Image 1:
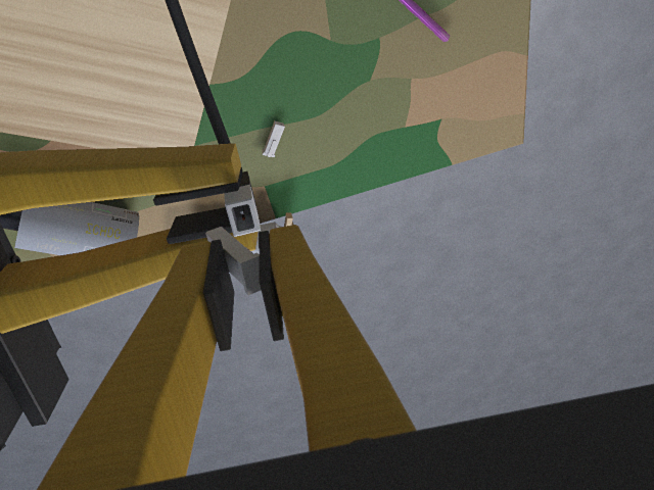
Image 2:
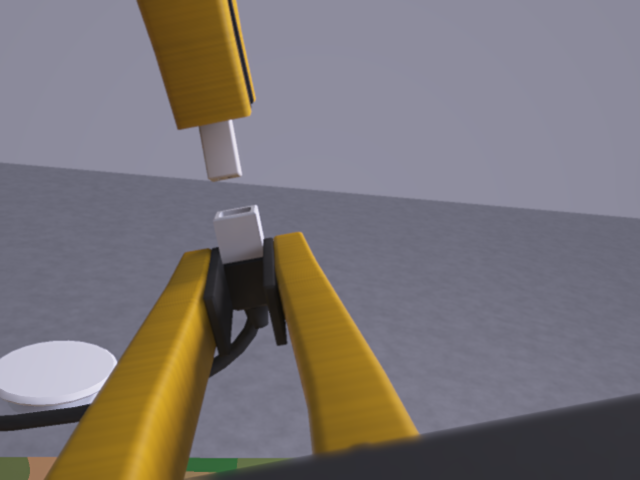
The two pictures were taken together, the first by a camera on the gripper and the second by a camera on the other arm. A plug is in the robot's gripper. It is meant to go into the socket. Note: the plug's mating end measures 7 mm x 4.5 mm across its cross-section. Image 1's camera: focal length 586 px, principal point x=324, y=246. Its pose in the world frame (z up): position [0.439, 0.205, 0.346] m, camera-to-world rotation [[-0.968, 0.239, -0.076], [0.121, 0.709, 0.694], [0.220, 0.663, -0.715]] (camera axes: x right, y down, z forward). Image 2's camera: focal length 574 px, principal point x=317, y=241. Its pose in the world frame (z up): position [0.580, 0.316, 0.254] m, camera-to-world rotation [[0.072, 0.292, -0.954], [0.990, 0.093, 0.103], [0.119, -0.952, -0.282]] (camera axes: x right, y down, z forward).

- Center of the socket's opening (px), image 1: x=243, y=218
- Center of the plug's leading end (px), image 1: x=216, y=240
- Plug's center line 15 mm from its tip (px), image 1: x=238, y=260
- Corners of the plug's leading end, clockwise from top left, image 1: x=205, y=231, x=221, y=225, x=227, y=249, x=211, y=255
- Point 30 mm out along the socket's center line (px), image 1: x=249, y=269
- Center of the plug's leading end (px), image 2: x=225, y=178
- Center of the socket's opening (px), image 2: x=235, y=211
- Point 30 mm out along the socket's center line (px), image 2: x=207, y=82
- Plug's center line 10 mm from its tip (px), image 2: x=217, y=133
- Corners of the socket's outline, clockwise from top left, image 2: x=220, y=212, x=251, y=206, x=250, y=211, x=218, y=217
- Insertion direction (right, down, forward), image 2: [0.16, 0.94, 0.30]
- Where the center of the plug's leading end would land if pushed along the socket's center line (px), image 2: x=234, y=220
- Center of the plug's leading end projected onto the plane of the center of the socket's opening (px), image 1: x=216, y=225
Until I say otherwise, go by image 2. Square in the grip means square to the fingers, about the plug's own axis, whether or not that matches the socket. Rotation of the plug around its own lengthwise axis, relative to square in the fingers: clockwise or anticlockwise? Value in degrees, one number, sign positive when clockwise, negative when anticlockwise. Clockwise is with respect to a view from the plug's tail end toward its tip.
0
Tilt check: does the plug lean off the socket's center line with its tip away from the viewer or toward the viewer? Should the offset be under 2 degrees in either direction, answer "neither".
Toward
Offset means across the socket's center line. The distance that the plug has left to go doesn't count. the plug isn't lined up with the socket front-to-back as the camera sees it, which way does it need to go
back, away from the camera
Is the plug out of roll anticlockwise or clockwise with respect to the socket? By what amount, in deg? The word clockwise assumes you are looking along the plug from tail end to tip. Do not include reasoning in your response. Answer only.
Clockwise, 2 degrees
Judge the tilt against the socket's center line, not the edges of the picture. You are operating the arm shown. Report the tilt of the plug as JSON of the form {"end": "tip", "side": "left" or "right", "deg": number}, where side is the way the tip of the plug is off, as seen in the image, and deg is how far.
{"end": "tip", "side": "left", "deg": 2}
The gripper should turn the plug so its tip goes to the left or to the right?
So the tip goes to the right.
